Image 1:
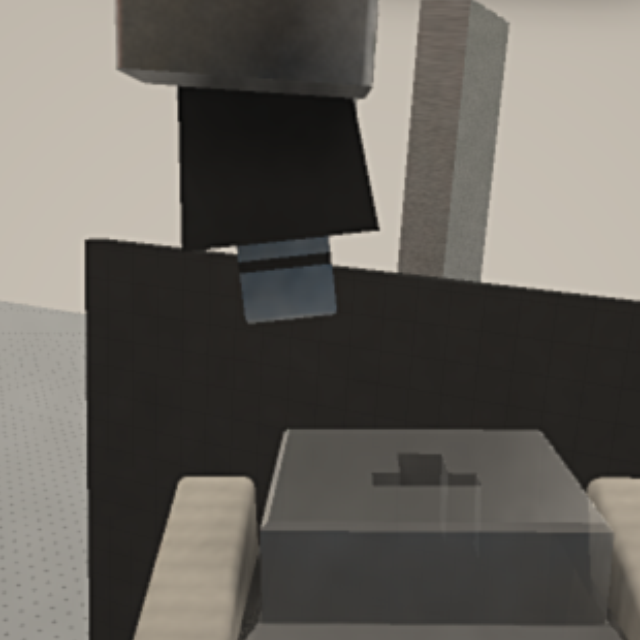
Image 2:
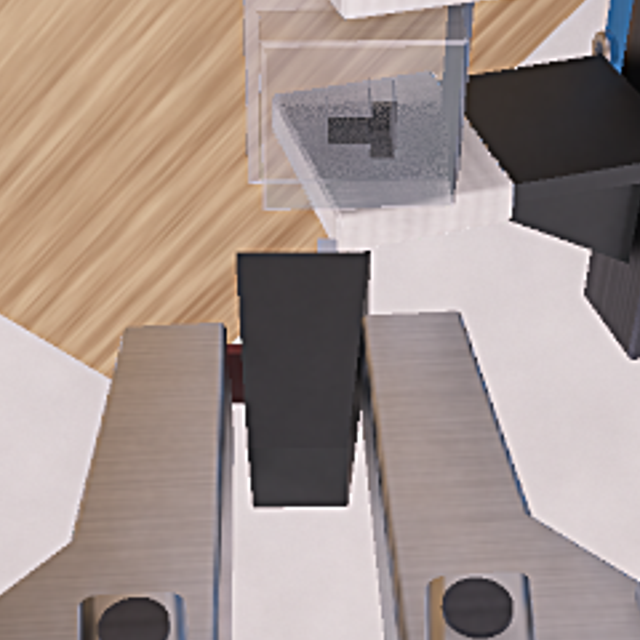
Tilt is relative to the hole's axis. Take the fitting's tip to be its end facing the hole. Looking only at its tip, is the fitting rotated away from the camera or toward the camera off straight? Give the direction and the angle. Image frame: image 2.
Toward the camera, 6°
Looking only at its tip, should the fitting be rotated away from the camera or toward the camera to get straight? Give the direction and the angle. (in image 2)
Away from the camera, 6°
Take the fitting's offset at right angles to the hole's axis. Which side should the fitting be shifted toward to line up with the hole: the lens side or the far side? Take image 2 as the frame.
the lens side
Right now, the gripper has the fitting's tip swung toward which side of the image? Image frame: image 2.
Right
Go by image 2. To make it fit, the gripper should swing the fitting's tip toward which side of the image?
Left
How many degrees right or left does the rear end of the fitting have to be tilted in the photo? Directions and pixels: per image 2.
4° right.
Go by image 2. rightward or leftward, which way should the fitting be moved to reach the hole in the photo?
rightward
